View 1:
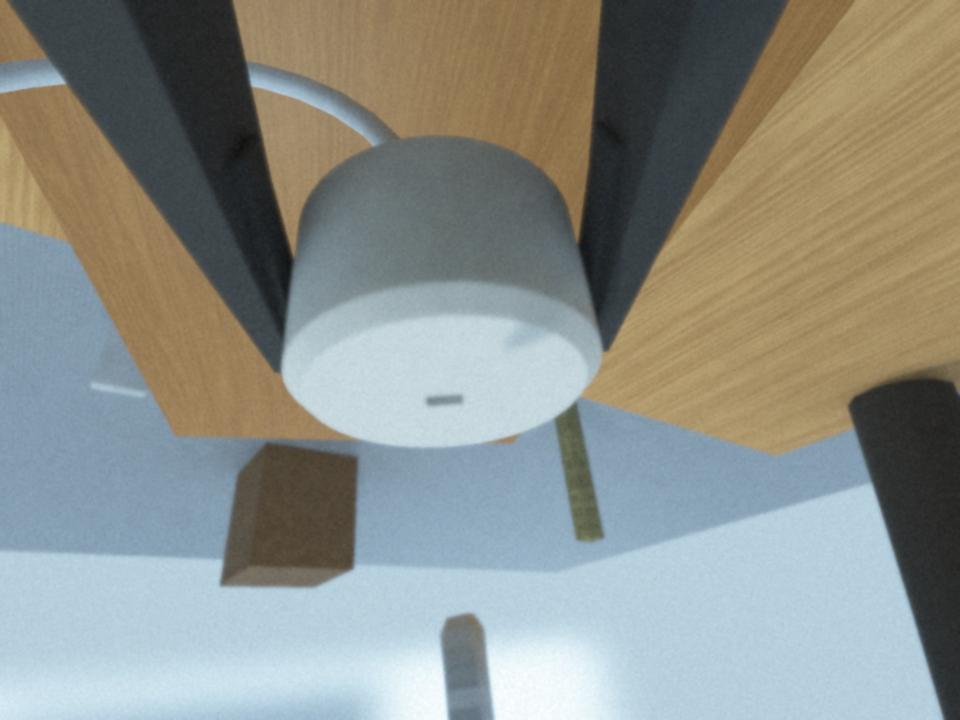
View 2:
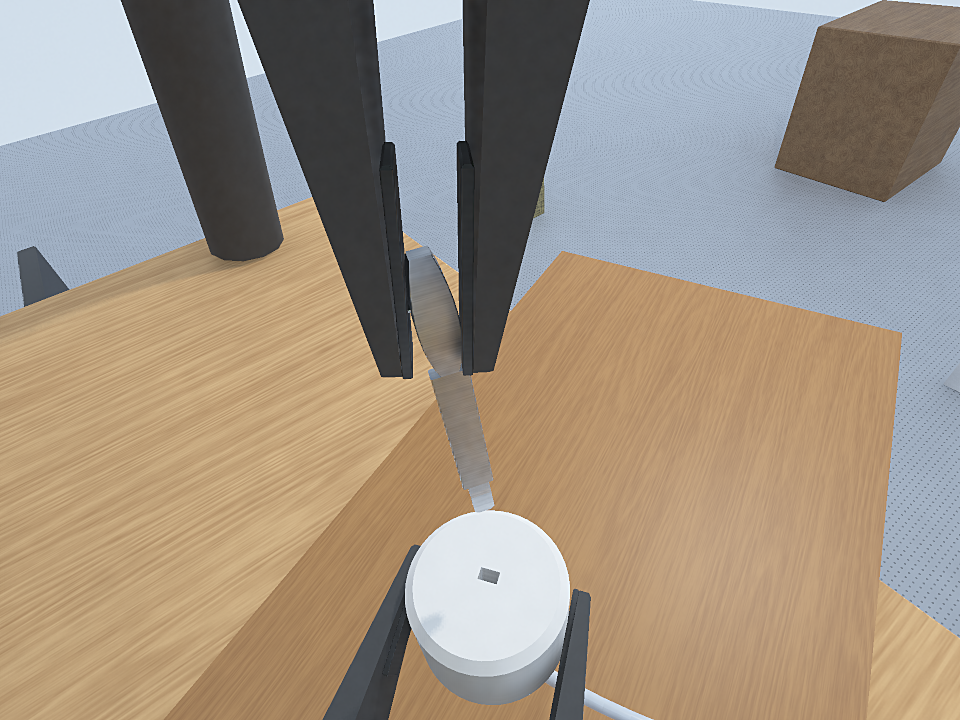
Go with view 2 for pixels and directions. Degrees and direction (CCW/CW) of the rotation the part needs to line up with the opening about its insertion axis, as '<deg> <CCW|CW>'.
34 CW

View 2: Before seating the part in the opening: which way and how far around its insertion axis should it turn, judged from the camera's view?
clockwise 34°

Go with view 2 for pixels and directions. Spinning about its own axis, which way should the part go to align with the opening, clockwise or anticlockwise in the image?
It should go clockwise.

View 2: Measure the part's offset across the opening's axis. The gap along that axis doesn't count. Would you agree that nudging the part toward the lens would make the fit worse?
No

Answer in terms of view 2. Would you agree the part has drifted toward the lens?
No

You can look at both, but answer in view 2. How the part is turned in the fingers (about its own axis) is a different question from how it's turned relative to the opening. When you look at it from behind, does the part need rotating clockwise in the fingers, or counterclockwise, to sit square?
clockwise

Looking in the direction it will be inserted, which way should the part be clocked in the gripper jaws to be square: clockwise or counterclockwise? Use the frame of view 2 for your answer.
Clockwise

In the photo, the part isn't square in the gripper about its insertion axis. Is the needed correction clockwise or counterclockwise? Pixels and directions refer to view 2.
Clockwise

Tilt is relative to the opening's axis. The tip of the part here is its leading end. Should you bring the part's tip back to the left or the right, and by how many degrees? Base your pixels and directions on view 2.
The left, 3°

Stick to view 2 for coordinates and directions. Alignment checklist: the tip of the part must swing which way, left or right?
left

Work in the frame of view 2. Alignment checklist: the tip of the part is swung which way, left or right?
right

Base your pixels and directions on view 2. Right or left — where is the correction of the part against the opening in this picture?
Left

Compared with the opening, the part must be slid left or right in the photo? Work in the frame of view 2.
Left
